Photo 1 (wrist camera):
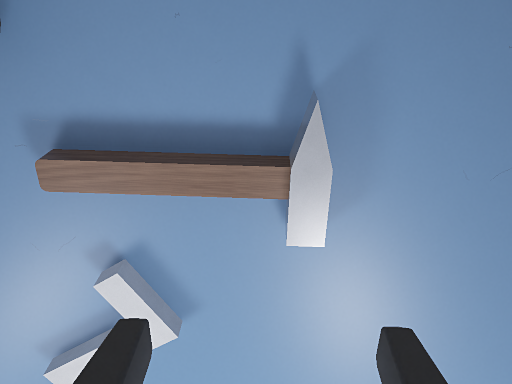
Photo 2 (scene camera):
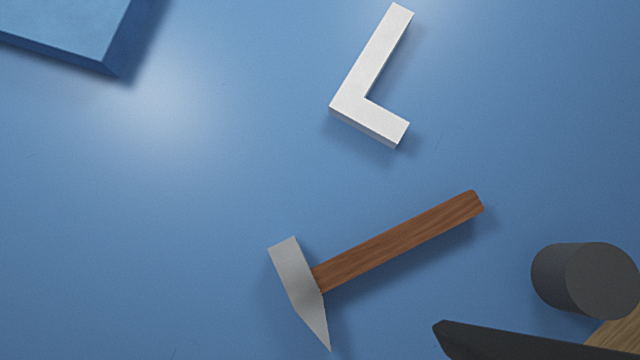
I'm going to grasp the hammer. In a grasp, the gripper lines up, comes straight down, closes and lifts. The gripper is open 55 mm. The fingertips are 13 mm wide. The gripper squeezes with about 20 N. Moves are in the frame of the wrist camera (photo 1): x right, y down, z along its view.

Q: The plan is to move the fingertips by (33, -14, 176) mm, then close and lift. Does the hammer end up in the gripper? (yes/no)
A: yes
